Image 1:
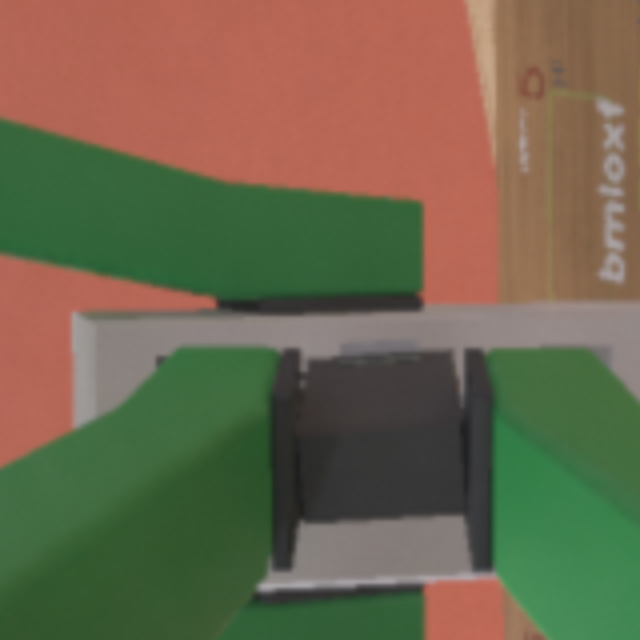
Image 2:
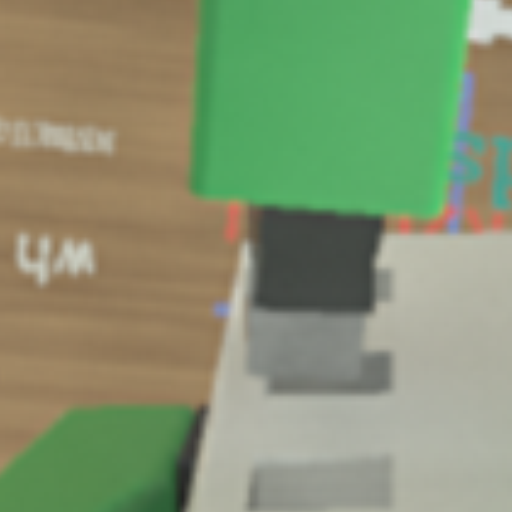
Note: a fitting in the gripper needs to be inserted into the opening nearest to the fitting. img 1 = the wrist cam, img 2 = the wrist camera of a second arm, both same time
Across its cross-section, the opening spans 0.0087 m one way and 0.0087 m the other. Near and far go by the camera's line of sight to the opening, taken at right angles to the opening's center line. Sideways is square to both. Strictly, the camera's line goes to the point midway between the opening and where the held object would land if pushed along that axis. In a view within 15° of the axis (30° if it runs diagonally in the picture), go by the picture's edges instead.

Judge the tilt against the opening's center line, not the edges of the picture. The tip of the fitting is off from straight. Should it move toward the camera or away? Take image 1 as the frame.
toward

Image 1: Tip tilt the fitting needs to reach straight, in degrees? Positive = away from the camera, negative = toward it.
-12°

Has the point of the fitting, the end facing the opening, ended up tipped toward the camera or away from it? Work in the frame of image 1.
Away from it

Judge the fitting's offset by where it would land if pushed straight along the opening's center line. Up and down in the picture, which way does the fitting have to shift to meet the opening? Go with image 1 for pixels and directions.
Down

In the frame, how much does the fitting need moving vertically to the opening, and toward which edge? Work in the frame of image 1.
1.2 mm, toward the bottom edge

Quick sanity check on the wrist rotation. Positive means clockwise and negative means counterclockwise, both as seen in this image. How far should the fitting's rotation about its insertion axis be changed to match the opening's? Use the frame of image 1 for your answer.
5°

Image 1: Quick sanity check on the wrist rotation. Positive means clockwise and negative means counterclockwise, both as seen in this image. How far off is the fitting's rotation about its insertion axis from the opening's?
-5°

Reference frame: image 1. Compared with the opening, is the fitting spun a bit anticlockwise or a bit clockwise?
anticlockwise

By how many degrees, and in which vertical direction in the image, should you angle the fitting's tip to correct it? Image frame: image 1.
12° down

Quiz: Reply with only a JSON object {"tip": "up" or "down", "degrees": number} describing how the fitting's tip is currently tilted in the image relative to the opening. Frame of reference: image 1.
{"tip": "up", "degrees": 12}

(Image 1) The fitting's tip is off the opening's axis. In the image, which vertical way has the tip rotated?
Up

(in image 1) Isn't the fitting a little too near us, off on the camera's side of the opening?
Yes

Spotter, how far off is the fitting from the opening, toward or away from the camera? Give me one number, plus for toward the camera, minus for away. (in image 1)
+2.1 mm

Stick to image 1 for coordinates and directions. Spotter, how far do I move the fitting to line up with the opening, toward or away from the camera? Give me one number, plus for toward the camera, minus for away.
-2.1 mm
